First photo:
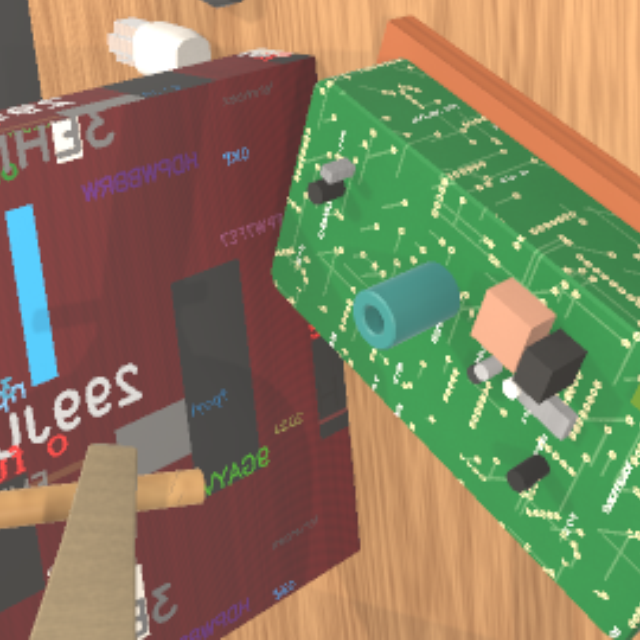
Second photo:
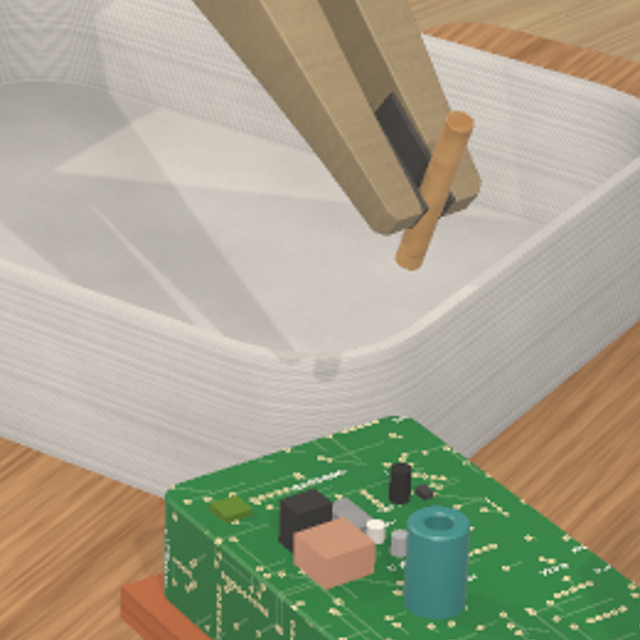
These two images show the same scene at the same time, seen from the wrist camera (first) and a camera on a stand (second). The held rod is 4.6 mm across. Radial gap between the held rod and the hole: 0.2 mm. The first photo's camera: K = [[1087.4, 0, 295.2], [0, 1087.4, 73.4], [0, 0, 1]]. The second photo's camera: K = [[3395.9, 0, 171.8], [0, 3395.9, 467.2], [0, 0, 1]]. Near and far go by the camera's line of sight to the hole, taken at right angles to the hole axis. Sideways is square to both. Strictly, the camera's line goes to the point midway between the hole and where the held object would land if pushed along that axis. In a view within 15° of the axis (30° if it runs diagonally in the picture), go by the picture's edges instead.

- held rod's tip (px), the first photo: (201, 485)
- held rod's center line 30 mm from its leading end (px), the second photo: (455, 133)
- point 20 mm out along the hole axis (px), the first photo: (281, 363)
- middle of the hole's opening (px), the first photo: (372, 320)
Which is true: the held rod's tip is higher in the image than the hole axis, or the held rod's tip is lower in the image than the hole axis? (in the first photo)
lower
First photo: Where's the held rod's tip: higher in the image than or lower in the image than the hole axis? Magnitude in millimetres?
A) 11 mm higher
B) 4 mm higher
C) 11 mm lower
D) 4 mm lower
C
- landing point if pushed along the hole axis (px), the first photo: (422, 370)
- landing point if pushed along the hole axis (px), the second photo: (396, 488)
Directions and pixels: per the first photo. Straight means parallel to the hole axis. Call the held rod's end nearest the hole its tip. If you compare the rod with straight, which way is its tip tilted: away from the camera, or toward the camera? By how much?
Toward the camera, 11 degrees
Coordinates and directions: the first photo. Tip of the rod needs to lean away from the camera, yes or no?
Yes
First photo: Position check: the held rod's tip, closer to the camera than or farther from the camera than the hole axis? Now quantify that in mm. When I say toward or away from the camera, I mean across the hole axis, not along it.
closer, 6 mm
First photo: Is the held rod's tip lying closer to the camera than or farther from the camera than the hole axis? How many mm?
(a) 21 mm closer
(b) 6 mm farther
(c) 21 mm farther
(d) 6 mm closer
d
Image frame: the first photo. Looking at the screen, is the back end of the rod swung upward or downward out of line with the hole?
upward
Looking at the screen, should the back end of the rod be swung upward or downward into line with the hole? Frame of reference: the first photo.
downward
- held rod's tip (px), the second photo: (408, 260)
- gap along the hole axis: 44 mm
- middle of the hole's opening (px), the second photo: (439, 521)
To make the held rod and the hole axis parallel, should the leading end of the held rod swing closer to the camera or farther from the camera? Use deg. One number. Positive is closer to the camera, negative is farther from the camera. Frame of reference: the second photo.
18
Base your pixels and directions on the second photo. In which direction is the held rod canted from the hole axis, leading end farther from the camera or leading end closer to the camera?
farther
